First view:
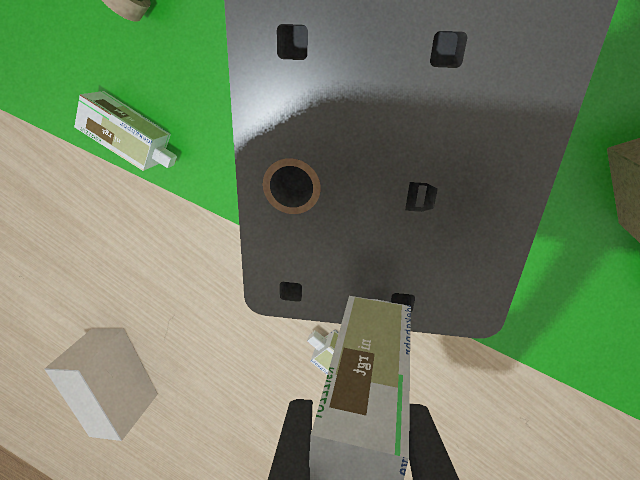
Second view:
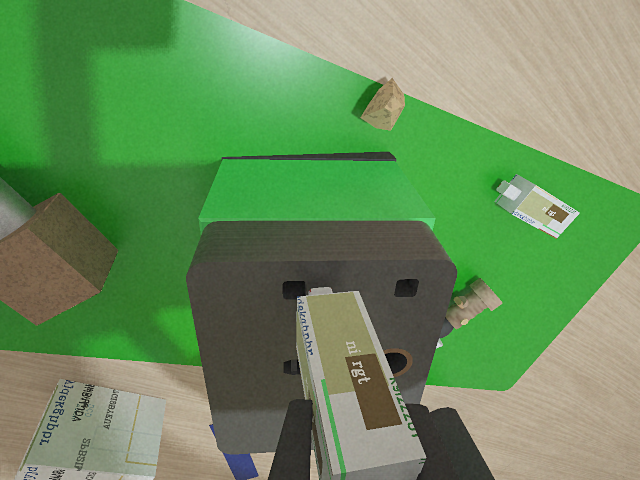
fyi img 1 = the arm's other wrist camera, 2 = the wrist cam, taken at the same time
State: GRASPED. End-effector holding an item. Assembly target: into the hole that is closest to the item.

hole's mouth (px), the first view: [402, 303]
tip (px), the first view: [378, 308]
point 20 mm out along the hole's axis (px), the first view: [408, 347]
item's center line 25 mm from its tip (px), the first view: [370, 365]
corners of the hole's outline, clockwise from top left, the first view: [392, 292], [415, 294], [412, 313], [389, 311]
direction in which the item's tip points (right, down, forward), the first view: [0.22, -0.42, 0.88]
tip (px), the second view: [319, 295]
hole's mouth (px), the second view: [294, 290]
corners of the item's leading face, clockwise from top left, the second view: [308, 288], [331, 286], [330, 303], [307, 305]
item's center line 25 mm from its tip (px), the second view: [337, 361]
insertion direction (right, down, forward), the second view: [-0.08, -0.53, 0.85]
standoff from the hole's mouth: 3.6 mm
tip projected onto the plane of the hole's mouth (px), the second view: [318, 288]
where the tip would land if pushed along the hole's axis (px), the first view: [378, 302]
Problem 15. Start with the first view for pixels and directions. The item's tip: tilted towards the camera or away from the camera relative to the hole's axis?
away
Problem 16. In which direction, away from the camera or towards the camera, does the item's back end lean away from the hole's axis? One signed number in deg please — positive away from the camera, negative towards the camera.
-3
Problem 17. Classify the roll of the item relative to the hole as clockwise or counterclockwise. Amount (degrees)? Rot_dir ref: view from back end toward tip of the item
0°
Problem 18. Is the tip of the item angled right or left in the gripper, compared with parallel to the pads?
right
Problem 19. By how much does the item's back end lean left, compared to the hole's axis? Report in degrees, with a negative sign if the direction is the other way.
6
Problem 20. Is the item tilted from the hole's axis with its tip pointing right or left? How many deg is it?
6° right
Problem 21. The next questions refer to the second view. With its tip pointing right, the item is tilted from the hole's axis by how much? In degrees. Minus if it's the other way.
-6
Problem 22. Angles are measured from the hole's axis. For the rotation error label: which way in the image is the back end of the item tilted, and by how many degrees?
Right, 6°
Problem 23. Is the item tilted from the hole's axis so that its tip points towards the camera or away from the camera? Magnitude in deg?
3° towards
